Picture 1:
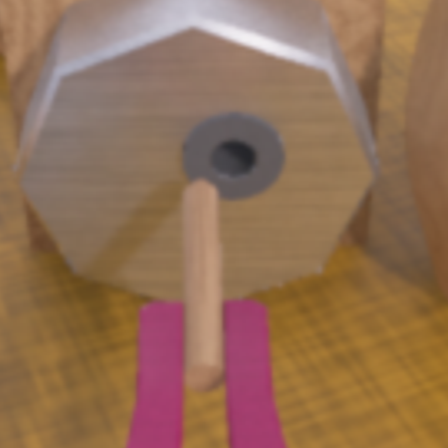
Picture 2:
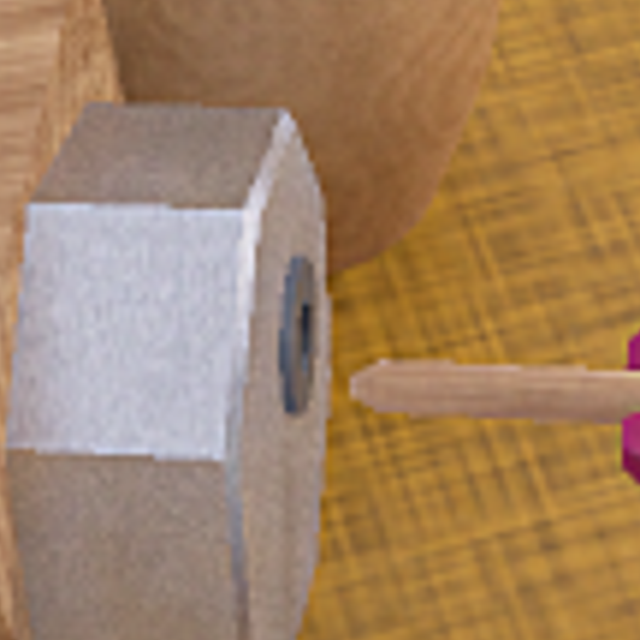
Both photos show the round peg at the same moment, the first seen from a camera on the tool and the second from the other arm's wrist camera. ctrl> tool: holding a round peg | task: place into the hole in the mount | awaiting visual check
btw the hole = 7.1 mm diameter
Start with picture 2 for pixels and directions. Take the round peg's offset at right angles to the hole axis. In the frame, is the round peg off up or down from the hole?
down
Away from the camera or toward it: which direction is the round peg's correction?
Away from the camera.
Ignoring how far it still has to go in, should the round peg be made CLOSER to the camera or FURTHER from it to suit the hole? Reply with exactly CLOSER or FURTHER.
FURTHER
